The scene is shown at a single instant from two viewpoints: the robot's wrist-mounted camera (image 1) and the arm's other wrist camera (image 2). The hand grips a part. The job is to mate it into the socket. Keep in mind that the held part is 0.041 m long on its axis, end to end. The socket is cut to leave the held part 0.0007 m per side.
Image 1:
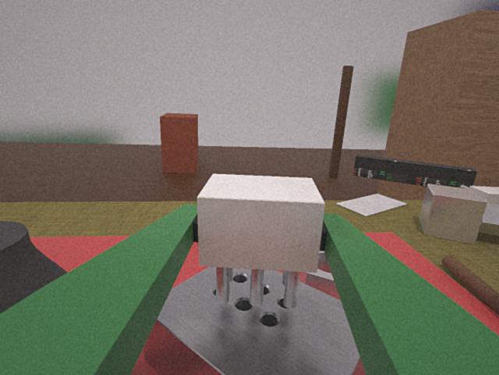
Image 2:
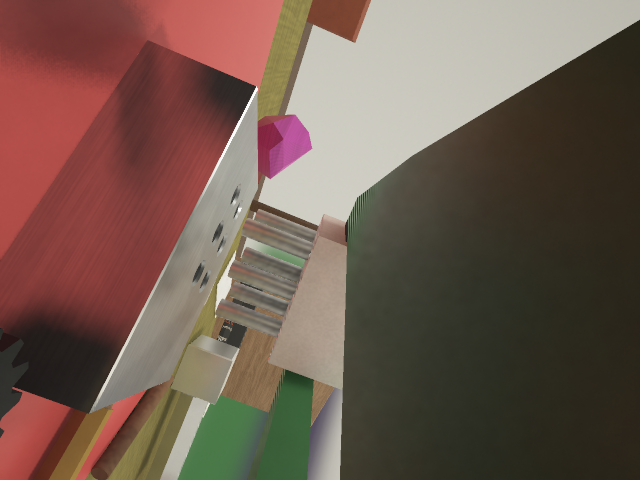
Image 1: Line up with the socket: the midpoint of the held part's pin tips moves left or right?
left
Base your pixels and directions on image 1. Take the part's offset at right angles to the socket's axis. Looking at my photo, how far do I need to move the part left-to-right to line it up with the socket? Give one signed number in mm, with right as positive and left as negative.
-1.3 mm
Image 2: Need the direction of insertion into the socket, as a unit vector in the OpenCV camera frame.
[-0.93, -0.37, -0.06]
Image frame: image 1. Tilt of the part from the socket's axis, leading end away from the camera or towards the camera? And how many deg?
away, 0.5 degrees
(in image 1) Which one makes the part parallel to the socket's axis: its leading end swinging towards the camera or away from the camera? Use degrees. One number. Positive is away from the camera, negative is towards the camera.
-0.5
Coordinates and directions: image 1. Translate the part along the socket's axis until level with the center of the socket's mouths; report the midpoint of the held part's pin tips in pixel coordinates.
[255, 307]
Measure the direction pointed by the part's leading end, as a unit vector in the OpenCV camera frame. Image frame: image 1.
[-0.03, 0.95, 0.31]
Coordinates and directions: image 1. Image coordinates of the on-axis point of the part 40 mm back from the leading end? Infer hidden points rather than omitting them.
[261, 189]
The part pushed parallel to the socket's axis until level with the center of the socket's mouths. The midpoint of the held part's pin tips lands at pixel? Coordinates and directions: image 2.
[211, 250]
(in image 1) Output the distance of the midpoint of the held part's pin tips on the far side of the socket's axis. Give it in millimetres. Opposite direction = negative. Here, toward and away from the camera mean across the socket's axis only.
-6.7
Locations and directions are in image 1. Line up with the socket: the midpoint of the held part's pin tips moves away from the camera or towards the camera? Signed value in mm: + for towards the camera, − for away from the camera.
-6.7
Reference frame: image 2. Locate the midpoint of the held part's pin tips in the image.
[238, 260]
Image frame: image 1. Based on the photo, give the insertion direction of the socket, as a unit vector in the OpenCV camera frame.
[-0.04, 0.95, 0.31]
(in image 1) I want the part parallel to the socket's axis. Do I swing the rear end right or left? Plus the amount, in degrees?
right, 1.0 degrees
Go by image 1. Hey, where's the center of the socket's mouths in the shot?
[253, 296]
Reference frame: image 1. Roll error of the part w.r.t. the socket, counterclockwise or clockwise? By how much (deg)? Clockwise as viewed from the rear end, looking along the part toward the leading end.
counterclockwise, 34.6 degrees
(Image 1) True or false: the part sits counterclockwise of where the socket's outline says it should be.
True.
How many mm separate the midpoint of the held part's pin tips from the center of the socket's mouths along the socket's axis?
7.9 mm
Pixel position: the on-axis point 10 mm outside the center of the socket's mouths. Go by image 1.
[254, 274]
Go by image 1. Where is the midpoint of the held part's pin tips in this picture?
[256, 290]
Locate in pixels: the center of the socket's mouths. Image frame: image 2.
[220, 239]
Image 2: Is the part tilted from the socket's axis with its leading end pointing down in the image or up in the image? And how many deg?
down, 0.7 degrees
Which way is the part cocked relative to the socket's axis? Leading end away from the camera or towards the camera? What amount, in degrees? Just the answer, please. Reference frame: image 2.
away, 0.9 degrees
